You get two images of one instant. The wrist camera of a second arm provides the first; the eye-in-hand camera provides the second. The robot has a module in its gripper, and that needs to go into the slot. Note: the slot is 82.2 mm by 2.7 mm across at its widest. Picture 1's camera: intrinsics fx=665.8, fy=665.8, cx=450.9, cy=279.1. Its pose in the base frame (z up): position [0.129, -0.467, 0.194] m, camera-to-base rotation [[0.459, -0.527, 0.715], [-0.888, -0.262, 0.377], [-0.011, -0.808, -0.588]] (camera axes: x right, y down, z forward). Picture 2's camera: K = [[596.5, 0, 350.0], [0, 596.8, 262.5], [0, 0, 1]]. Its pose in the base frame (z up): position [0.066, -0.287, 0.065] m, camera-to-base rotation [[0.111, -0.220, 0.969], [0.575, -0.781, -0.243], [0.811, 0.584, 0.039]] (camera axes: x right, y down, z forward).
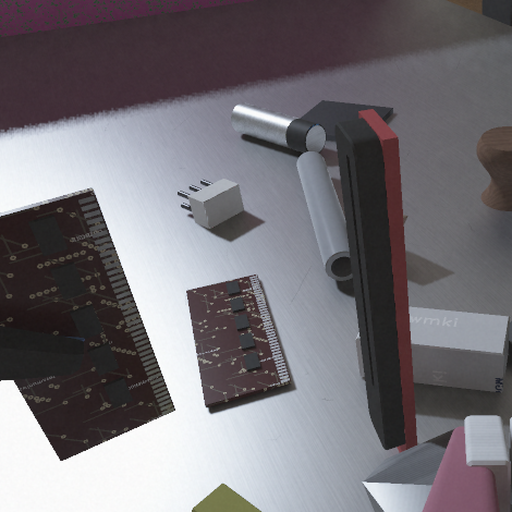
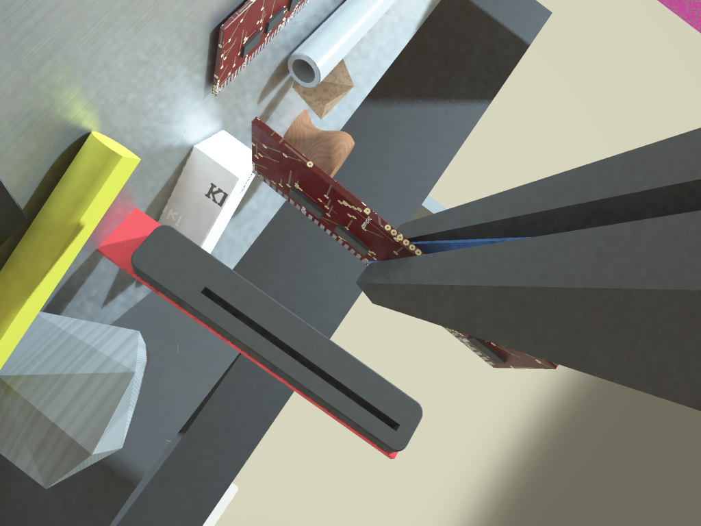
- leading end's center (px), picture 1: (139, 313)
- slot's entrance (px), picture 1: (362, 286)
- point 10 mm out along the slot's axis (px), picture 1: (328, 294)
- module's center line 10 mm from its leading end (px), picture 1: (102, 327)
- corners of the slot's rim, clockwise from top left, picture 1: (346, 156), (349, 161), (374, 388), (372, 382)
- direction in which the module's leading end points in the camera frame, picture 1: [0.81, -0.36, 0.46]
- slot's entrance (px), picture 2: (301, 359)
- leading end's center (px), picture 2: (375, 268)
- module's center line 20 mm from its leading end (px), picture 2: (392, 254)
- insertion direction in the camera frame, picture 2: [-0.28, 0.32, 0.90]
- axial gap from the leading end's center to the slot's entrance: 0.0603 m
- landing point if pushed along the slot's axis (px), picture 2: (321, 322)
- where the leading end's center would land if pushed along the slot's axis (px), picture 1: (348, 263)

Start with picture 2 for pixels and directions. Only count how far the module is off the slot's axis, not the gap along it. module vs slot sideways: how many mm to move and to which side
6.8 mm, left

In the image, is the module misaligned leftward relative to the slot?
No

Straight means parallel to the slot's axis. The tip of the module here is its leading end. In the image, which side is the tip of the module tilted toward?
Right

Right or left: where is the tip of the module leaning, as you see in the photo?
right

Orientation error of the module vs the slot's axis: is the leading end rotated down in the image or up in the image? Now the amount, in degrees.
10 degrees up

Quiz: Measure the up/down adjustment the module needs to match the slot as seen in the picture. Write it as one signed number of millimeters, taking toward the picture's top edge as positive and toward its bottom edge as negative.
-13.5 mm

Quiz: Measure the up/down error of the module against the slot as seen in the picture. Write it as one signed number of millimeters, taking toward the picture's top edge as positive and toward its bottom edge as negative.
+13.5 mm

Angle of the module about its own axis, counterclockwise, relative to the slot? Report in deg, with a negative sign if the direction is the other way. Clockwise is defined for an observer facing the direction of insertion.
-3

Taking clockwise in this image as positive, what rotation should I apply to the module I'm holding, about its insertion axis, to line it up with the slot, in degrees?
-3°

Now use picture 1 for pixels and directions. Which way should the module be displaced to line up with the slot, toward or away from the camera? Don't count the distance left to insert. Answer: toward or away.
toward

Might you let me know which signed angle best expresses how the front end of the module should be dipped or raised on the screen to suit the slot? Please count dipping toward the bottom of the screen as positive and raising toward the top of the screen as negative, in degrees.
+8°

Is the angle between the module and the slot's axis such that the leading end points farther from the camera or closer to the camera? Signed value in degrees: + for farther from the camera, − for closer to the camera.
10

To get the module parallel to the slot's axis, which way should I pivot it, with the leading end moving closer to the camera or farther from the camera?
closer
